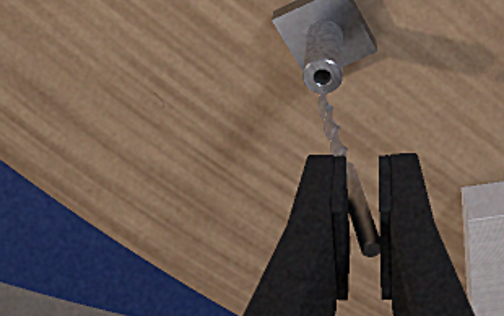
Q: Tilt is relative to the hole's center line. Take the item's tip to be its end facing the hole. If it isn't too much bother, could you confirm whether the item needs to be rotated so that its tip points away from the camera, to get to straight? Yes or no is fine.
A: No
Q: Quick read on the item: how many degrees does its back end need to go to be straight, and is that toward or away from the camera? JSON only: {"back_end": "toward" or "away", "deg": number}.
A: {"back_end": "away", "deg": 5}
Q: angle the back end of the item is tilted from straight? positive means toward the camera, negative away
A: +5°
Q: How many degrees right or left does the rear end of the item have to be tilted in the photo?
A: 10° left.
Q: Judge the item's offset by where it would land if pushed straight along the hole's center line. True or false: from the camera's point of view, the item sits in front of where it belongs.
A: False
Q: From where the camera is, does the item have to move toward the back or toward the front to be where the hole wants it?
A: front
